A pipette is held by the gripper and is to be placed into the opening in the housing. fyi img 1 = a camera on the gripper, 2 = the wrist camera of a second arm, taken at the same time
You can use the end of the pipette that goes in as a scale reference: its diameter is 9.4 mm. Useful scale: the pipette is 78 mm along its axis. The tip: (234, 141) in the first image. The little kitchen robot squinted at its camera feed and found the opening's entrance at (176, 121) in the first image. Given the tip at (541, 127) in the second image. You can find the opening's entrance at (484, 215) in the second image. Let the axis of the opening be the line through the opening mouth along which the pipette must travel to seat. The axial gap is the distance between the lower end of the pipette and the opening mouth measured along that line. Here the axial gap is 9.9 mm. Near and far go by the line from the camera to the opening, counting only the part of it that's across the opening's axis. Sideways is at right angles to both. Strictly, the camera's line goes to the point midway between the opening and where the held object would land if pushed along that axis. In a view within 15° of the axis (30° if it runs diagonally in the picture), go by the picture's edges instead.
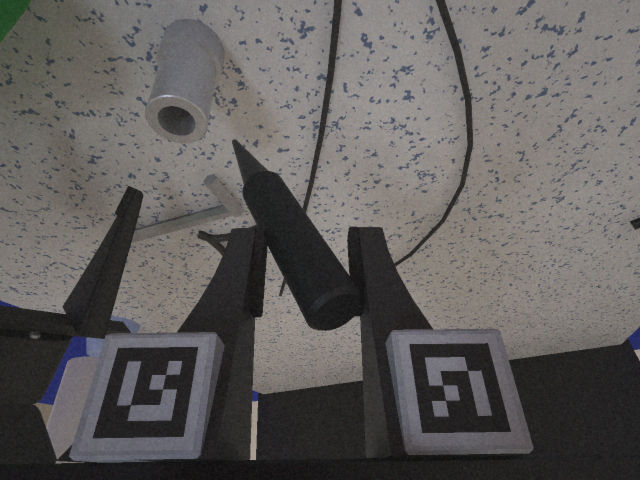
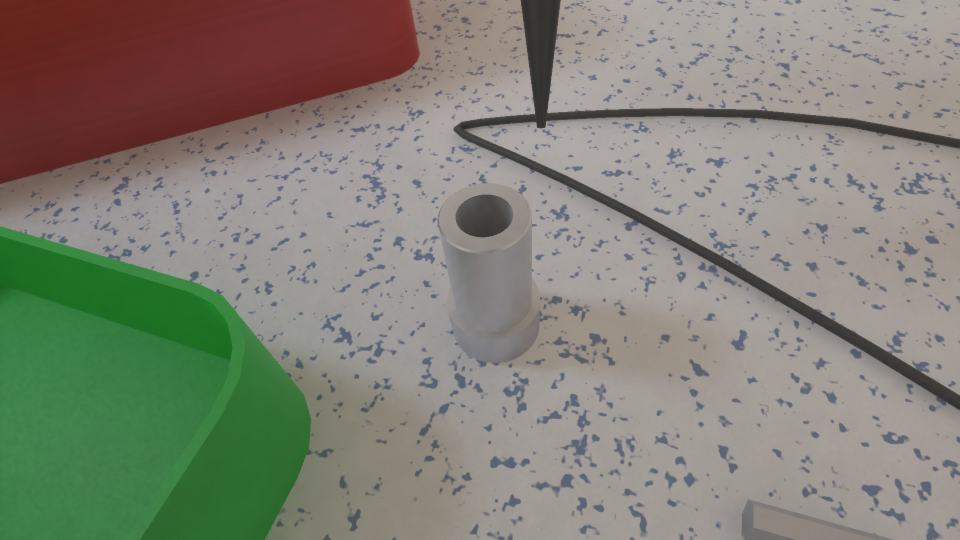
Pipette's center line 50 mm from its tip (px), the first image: (285, 227)
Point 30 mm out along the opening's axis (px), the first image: (160, 186)
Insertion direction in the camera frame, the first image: [-0.05, -0.83, 0.55]
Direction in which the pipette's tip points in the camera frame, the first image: [-0.41, -0.60, 0.69]
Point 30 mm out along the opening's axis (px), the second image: (471, 95)
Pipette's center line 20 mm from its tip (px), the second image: (540, 26)
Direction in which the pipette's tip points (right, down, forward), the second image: [0.06, 0.89, 0.45]
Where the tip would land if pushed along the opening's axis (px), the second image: (540, 162)
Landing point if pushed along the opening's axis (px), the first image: (236, 122)
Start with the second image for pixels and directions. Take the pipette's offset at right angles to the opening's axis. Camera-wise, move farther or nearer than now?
Nearer
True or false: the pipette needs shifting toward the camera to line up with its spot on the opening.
True
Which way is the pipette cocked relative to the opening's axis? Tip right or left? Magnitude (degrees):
Left, 1°
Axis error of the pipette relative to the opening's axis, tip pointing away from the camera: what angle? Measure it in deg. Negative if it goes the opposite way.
-26
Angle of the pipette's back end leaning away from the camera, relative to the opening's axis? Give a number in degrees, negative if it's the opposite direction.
26
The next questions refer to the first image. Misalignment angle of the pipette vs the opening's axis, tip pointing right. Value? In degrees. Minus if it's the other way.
-14
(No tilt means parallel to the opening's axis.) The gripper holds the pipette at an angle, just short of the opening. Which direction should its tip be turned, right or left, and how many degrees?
Right, 14 degrees
